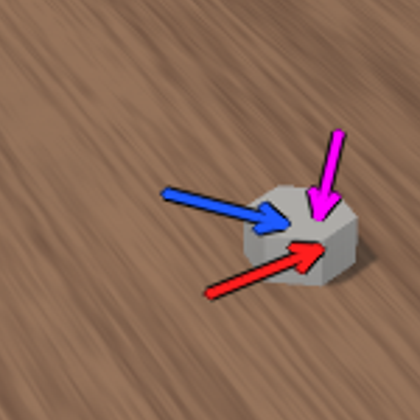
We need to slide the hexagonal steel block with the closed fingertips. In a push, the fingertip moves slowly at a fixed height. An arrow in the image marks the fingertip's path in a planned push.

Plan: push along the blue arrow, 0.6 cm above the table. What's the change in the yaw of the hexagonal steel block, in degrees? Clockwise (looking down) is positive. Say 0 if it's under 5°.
22
